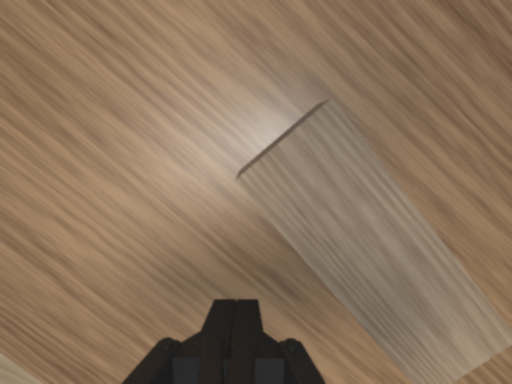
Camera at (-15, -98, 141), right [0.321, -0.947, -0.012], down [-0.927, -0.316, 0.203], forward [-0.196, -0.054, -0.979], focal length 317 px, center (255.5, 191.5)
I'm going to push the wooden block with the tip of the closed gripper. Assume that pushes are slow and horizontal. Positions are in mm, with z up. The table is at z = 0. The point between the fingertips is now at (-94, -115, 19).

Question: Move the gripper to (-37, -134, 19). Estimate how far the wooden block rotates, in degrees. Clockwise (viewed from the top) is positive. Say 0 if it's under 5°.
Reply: 26

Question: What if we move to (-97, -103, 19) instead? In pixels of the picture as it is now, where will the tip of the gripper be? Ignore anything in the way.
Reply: (208, 316)

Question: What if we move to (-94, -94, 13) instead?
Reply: (194, 295)
